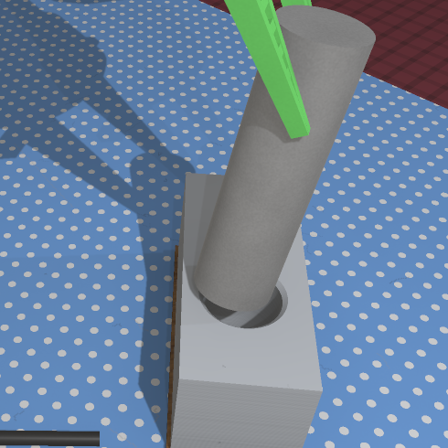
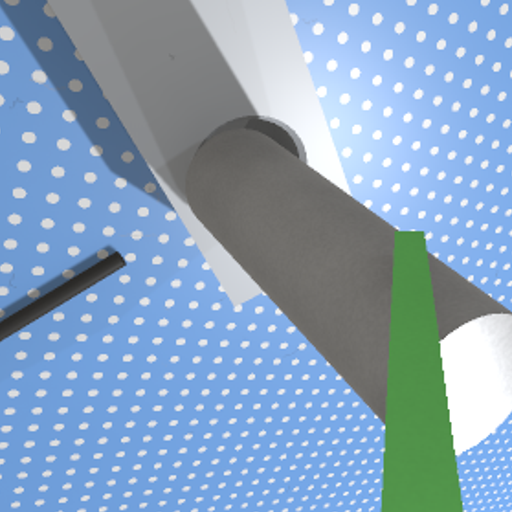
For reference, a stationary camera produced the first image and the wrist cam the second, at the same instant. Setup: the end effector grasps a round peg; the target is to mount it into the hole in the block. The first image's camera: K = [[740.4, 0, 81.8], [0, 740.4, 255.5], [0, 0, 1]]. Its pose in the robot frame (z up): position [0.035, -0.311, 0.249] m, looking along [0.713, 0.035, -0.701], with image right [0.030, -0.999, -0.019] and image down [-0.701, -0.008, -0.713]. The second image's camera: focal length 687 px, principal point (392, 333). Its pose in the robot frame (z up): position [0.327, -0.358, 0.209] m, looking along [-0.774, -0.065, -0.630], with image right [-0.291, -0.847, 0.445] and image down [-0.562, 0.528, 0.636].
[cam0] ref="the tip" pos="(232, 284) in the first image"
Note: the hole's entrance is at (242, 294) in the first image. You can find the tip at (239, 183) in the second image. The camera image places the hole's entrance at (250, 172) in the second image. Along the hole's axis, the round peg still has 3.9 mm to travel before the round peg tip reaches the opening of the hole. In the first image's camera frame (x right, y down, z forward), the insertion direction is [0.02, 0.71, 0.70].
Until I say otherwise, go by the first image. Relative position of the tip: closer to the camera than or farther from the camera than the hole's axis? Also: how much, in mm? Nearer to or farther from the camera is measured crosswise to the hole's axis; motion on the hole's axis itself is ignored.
Farther, 1 mm
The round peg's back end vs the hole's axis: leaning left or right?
Right
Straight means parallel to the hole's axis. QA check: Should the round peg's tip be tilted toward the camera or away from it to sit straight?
The tip should be tilted 7° away from the camera.
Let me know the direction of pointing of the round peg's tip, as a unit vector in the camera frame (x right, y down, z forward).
[-0.14, 0.76, 0.63]
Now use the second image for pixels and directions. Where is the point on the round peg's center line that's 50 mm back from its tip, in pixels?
(330, 264)
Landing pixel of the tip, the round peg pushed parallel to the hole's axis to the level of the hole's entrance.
(234, 175)
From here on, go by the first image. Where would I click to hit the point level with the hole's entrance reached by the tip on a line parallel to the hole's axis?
(231, 291)
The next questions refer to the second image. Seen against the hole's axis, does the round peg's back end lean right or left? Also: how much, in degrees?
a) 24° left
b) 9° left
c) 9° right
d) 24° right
c
